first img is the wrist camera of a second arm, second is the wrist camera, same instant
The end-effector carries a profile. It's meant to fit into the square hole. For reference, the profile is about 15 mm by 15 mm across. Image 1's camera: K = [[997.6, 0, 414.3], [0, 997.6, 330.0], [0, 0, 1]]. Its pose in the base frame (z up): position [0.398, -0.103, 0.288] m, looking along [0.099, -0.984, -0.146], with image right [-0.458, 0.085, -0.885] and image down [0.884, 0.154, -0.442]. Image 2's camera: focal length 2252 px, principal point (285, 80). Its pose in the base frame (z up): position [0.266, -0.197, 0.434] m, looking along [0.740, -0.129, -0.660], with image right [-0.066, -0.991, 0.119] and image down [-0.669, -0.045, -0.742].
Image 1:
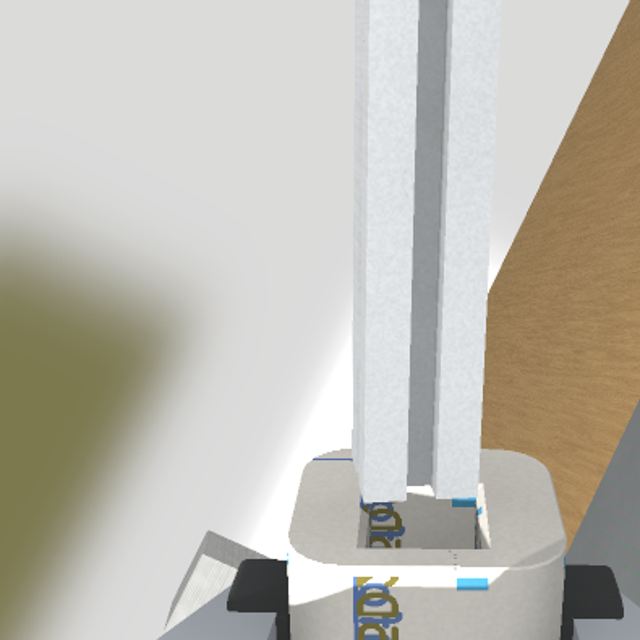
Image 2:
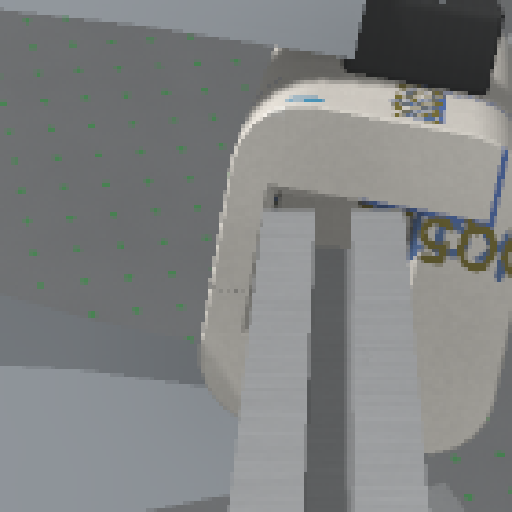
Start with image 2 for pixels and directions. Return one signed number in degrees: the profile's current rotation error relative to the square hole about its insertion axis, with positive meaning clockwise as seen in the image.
-10
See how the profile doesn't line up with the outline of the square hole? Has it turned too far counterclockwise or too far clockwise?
counterclockwise
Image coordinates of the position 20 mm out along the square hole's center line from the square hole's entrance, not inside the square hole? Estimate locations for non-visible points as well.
(320, 336)
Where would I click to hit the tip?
(333, 277)
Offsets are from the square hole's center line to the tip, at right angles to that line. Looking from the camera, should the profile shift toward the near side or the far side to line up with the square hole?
Far side
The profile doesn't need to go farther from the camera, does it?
Yes, it does.
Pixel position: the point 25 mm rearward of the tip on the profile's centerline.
(331, 366)
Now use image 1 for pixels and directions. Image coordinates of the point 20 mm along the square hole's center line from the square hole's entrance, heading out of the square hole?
(425, 381)
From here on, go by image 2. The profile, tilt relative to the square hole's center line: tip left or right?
Left
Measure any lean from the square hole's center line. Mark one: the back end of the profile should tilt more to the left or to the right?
left
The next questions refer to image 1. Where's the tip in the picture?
(412, 475)
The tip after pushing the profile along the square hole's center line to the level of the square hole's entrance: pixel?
(411, 513)
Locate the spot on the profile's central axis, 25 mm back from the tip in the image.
(416, 298)
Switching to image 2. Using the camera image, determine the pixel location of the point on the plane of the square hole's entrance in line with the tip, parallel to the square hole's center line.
(336, 259)
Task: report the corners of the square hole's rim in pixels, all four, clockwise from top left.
(275, 194), (414, 220), (389, 352), (252, 326)
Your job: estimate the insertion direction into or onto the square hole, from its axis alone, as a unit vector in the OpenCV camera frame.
[0.08, -0.23, 0.97]
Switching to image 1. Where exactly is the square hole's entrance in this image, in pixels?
(423, 514)
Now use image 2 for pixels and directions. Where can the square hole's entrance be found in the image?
(332, 273)
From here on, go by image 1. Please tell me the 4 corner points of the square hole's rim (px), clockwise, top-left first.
(370, 486), (476, 487), (482, 545), (365, 543)
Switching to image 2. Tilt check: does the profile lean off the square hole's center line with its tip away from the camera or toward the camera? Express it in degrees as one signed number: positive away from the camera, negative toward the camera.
-1
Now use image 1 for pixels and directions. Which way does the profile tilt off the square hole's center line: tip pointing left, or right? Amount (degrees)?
Left, 1°
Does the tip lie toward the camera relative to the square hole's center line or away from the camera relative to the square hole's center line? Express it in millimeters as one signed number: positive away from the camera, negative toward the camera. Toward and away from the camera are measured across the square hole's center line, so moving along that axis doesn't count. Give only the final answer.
0.1
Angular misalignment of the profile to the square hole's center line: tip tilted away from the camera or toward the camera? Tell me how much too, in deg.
Toward, 3°
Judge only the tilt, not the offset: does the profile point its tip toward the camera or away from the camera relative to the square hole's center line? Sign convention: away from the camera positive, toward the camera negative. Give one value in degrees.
-3
